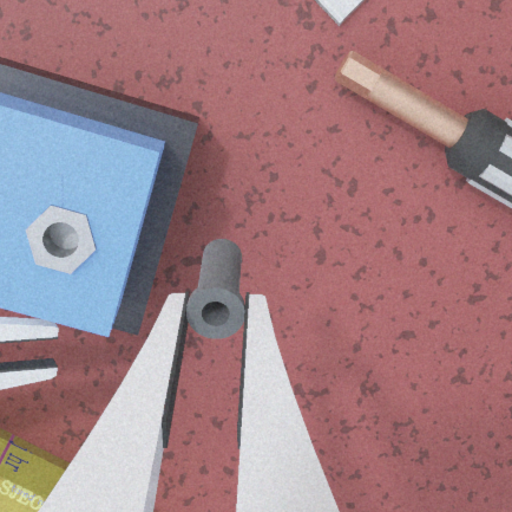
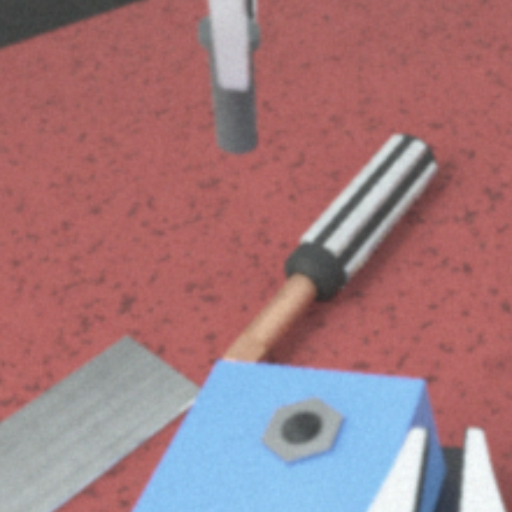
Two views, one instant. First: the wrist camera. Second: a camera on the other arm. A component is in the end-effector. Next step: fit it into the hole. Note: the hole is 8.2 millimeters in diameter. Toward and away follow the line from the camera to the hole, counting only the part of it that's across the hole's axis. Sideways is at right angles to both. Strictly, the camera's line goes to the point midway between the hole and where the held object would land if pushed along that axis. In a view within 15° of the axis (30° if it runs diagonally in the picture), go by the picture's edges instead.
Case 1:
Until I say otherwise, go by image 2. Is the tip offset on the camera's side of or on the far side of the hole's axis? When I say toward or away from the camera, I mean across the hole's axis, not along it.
Far side
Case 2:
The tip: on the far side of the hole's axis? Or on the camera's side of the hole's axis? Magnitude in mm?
35.6 mm to the far side
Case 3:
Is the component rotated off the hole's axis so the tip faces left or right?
Left
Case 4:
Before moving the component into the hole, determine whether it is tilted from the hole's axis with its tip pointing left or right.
Left
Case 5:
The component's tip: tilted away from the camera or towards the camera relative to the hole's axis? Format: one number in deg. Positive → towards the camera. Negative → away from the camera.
-9
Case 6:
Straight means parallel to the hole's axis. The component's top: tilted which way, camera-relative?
Toward the camera.
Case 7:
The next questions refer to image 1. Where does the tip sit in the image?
[222, 256]
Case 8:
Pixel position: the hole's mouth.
[60, 240]
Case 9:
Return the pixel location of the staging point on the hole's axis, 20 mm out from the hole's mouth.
[45, 257]
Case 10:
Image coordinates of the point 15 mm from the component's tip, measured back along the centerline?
[217, 294]
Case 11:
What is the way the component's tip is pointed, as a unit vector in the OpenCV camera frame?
[0.02, -0.47, 0.88]
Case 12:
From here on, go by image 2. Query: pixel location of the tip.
[237, 141]
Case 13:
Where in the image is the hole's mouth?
[301, 427]
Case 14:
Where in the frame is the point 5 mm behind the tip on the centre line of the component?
[235, 117]
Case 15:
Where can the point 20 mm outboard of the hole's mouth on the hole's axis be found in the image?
[271, 353]
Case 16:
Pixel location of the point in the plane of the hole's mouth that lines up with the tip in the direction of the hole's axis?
[295, 301]
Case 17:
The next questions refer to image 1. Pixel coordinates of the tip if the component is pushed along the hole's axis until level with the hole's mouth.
[220, 221]
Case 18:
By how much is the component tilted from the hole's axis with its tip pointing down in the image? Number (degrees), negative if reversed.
-15
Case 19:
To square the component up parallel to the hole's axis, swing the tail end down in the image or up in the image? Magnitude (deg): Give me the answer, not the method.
15 degrees up
